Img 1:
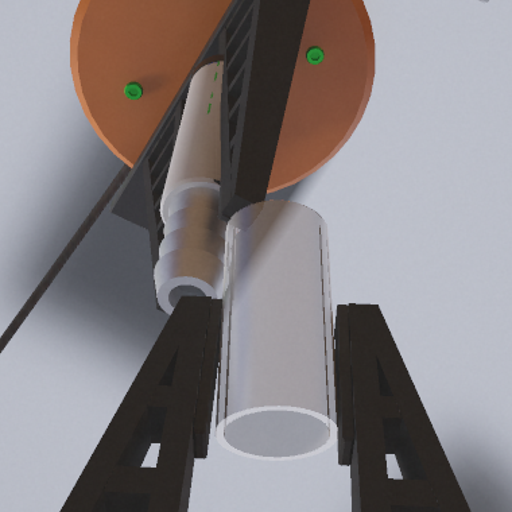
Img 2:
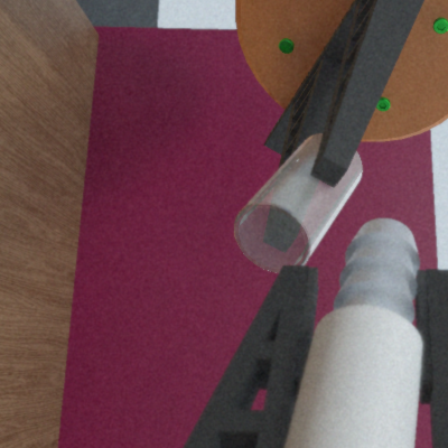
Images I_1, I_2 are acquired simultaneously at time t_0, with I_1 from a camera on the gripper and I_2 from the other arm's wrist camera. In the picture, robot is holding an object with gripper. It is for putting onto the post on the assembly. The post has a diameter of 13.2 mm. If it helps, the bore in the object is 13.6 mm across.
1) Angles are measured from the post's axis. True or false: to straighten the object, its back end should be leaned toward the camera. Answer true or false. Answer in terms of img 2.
true

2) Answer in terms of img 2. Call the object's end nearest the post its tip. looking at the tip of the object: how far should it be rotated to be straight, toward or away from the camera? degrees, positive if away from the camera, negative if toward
+5.9°

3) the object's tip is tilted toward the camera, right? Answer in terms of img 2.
yes

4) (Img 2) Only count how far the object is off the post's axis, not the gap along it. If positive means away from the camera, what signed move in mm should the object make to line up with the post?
-9 mm

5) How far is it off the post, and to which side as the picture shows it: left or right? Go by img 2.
21 mm to the left

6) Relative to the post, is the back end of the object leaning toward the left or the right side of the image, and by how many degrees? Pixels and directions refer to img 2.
Toward the right side, 10.6 degrees
